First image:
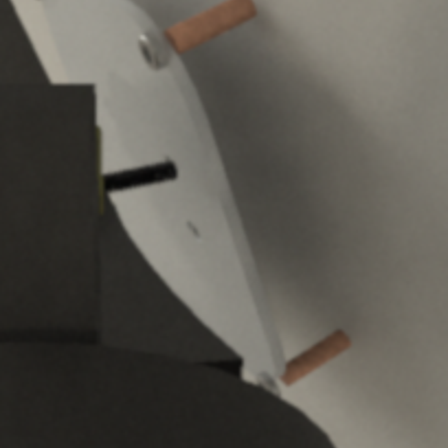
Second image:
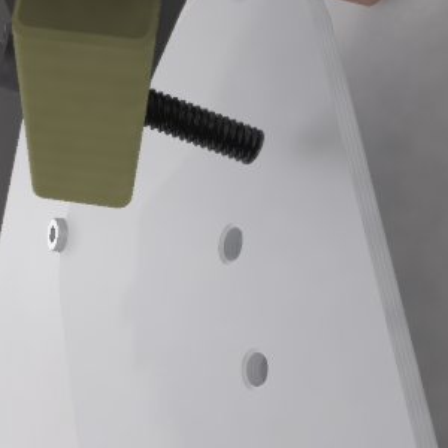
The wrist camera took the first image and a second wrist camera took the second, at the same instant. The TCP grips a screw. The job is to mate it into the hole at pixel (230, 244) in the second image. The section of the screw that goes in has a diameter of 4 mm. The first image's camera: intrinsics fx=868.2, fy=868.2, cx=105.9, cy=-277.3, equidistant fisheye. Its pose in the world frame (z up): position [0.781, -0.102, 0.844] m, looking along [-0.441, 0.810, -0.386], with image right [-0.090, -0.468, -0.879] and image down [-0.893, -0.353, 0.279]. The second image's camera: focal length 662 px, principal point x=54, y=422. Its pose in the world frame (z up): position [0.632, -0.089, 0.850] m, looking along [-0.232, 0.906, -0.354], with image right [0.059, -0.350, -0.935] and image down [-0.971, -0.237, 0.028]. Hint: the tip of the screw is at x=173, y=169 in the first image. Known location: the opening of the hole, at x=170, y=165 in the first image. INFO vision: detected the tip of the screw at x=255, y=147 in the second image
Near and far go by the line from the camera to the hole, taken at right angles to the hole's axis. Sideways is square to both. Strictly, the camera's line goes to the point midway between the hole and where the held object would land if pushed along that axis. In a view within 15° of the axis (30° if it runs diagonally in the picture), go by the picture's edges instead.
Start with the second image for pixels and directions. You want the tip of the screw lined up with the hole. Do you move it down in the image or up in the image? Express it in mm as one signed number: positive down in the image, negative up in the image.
+11.1

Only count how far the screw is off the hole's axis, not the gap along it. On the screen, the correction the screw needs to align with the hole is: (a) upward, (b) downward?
(b) downward

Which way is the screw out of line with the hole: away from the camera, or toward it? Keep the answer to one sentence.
It is out of line toward the camera.

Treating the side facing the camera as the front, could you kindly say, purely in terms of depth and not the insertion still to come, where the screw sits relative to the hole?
In front of it

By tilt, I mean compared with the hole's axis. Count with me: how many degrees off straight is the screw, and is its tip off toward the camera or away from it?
11 degrees, toward the camera.

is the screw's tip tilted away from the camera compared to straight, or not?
no

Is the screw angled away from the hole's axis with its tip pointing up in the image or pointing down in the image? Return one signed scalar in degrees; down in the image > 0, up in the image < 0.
+11

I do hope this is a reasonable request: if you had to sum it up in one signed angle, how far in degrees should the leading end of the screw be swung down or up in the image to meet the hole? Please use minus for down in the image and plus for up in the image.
+11°
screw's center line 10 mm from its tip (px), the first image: x=121, y=180
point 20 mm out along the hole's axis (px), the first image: x=79, y=210
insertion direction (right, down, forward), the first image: [0.88, -0.28, 0.39]
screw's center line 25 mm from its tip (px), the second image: x=46, y=69
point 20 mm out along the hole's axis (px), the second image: x=87, y=232
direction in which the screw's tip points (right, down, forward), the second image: [0.94, 0.22, 0.25]
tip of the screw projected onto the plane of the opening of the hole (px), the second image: x=278, y=151
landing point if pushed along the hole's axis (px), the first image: x=189, y=161

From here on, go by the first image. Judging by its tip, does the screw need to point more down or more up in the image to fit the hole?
up

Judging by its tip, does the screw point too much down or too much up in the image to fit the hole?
down
